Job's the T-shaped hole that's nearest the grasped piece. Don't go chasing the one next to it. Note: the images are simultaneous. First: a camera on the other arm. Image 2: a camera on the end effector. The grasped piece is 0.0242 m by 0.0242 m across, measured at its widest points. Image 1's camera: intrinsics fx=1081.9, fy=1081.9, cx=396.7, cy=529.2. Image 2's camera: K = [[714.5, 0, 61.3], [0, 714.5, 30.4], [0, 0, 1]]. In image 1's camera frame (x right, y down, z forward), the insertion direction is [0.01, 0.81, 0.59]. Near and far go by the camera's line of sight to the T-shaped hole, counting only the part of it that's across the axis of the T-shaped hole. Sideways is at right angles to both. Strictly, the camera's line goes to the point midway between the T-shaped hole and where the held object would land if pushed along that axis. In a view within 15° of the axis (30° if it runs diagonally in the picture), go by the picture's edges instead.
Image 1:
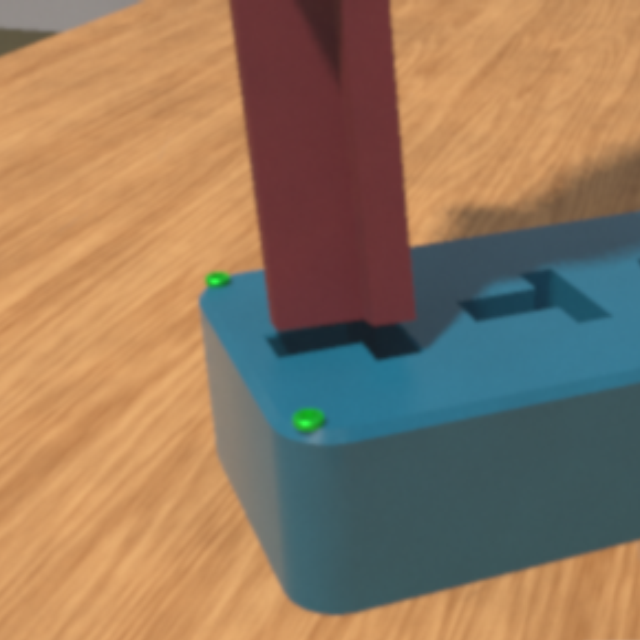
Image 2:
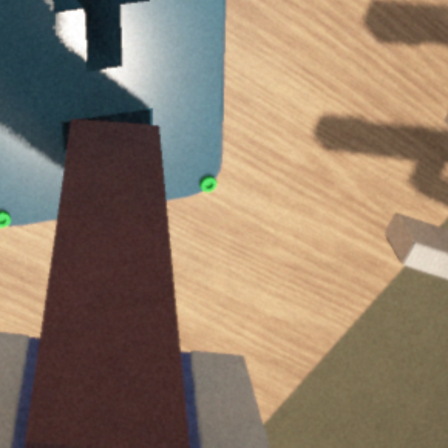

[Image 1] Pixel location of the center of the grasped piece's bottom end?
(337, 318)
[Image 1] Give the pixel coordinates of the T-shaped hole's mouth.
(336, 334)
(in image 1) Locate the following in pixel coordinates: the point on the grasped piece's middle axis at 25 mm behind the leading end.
(322, 179)
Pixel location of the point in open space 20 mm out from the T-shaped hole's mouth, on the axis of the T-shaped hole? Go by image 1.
(331, 232)
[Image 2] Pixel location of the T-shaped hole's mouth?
(109, 155)
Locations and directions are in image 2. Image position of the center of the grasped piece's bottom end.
(112, 160)
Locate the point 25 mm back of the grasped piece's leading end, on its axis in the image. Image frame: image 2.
(110, 213)
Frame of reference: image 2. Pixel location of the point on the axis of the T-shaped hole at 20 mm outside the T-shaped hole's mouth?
(128, 195)
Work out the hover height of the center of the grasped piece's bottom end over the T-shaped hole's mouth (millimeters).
3.3 mm
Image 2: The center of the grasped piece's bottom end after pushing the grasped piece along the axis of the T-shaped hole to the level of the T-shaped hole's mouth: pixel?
(109, 154)
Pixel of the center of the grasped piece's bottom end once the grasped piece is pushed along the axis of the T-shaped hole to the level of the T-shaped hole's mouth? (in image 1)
(337, 334)
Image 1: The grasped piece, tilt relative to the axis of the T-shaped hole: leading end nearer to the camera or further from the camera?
Nearer
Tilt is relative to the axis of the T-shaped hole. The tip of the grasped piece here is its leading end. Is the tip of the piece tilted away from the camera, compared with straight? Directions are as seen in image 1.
No
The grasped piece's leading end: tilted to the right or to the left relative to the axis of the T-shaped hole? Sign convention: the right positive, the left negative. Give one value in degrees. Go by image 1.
4
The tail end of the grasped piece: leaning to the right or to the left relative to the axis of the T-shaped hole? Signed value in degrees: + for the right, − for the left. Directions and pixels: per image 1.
-4
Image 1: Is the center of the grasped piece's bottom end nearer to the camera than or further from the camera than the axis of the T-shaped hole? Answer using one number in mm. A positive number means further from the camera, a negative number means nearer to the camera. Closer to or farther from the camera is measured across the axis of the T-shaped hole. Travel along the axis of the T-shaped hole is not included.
0.1
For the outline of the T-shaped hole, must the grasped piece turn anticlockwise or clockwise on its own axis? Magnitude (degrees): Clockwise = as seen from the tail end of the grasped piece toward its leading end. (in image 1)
Anticlockwise, 6°
